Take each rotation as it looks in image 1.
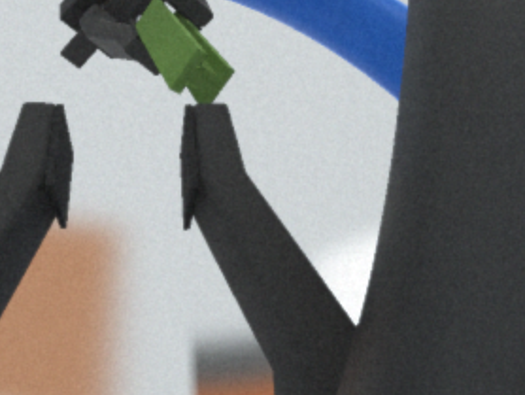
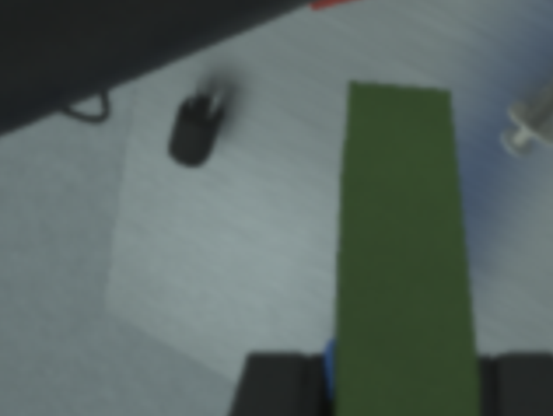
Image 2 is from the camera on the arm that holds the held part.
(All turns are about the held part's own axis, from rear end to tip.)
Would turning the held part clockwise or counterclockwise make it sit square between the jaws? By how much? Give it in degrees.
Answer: 8.4° clockwise
